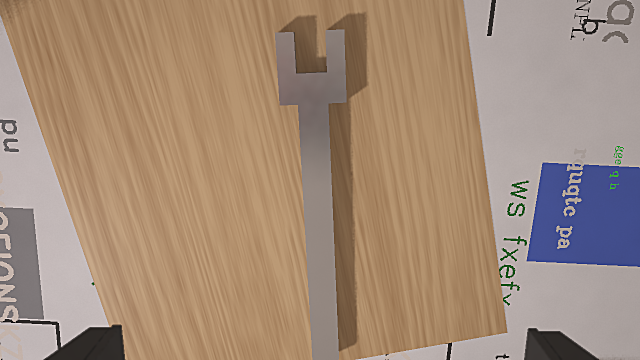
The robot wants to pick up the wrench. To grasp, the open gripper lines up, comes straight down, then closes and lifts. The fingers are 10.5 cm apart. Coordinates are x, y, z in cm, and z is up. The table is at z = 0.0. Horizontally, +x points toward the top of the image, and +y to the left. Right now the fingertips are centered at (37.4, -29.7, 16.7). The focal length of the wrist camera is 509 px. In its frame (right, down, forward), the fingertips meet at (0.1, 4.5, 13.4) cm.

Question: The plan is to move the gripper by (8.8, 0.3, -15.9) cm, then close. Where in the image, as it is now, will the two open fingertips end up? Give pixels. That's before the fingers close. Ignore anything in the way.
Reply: (218, 25) and (420, 26)

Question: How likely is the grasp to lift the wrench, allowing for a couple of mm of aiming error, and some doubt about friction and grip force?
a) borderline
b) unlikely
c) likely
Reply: a
